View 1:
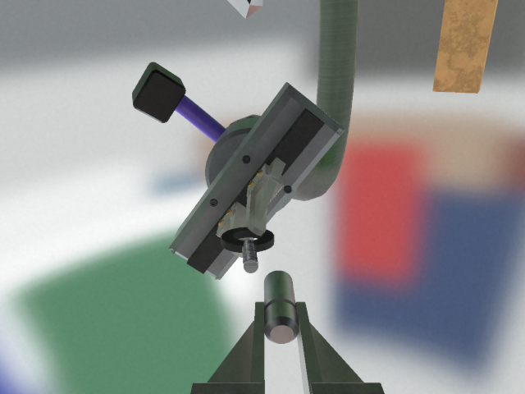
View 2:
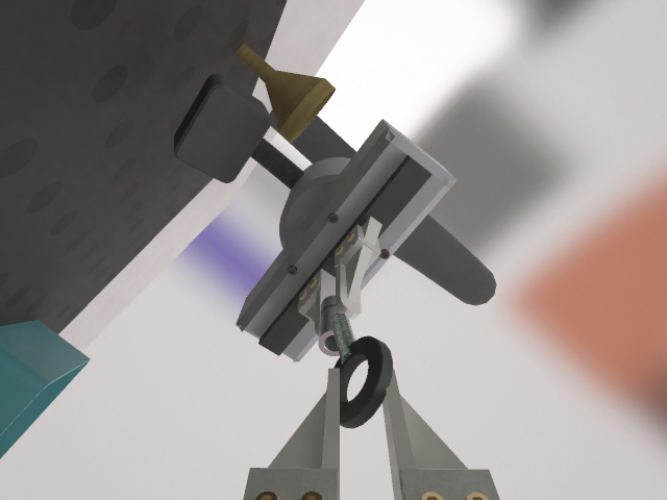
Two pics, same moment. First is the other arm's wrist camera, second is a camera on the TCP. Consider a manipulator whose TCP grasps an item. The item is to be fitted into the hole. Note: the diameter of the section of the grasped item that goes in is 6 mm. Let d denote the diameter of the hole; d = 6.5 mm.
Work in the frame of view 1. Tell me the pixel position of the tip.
(251, 266)

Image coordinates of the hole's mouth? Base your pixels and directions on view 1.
(278, 282)

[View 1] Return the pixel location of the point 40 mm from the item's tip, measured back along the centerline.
(246, 231)

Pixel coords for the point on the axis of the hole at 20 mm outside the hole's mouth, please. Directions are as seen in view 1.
(276, 254)

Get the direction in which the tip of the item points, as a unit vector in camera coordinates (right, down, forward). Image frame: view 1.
[0.08, 0.23, -0.97]

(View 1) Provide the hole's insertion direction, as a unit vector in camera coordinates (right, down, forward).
[0.00, 0.37, -0.93]

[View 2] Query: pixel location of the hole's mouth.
(333, 343)

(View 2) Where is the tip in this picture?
(339, 320)

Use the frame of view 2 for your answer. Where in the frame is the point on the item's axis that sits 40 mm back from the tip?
(365, 408)

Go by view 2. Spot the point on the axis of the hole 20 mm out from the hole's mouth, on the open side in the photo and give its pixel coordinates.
(333, 382)

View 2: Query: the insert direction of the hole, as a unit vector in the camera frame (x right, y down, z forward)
[0.01, -0.39, 0.92]

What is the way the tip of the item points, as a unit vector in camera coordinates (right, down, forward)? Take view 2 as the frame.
[-0.15, -0.41, 0.90]

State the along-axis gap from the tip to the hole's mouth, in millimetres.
3 mm

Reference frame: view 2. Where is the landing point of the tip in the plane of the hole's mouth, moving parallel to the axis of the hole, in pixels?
(339, 315)

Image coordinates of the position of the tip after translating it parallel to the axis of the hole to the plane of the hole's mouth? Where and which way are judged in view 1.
(250, 270)

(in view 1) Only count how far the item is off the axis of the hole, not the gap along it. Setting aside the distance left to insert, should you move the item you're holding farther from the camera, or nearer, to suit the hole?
Farther

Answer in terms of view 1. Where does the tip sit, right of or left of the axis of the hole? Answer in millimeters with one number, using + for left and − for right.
+10

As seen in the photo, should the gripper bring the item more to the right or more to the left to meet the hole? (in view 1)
It should bring it more to the right.

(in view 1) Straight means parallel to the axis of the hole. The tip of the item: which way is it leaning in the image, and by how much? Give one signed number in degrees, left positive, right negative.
-5°

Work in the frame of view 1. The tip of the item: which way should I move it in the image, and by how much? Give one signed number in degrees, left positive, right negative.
5°

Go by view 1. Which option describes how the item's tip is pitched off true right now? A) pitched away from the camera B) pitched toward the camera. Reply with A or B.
B

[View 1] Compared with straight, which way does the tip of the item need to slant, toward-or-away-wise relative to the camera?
Away from the camera
